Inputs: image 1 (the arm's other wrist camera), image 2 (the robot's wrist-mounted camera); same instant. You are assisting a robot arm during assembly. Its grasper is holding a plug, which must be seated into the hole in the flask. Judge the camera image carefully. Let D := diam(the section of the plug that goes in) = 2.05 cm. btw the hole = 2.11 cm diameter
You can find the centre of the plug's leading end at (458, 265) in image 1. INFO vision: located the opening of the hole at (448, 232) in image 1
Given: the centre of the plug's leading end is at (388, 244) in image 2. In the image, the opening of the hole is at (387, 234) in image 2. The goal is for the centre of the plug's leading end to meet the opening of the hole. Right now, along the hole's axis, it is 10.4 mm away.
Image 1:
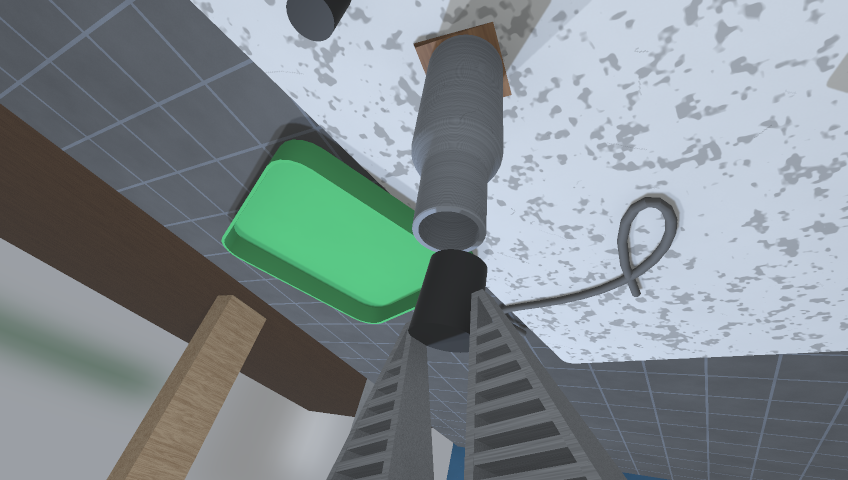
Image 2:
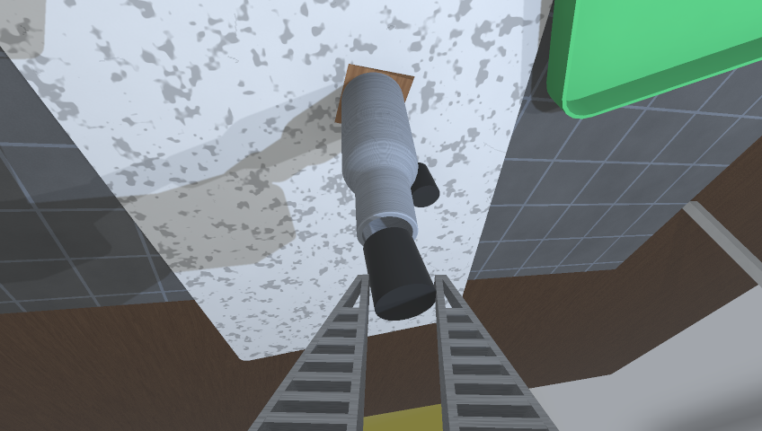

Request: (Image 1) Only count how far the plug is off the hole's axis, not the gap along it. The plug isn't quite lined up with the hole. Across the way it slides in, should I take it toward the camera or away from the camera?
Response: toward

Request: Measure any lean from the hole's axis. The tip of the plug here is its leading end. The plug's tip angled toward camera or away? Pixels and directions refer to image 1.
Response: toward

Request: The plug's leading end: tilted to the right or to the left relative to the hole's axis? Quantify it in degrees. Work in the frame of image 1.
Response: right, 6.4°

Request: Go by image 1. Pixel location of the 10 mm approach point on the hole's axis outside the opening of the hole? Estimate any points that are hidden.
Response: (446, 255)

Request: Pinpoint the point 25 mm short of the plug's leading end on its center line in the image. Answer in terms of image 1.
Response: (443, 335)

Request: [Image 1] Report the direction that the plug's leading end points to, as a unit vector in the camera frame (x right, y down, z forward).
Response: [0.22, -0.81, 0.54]

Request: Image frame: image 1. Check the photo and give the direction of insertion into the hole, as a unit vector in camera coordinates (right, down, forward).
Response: [0.11, -0.77, 0.63]

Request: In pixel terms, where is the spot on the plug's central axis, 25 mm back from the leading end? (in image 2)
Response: (405, 300)

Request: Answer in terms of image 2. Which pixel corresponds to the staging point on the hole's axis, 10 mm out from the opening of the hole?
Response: (389, 253)

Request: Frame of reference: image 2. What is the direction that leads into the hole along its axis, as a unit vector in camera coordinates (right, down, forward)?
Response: [-0.07, -0.72, 0.69]

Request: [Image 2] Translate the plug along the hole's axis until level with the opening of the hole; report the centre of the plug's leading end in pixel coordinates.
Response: (385, 224)

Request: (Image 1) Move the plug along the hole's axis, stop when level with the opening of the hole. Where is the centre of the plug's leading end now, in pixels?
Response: (460, 241)
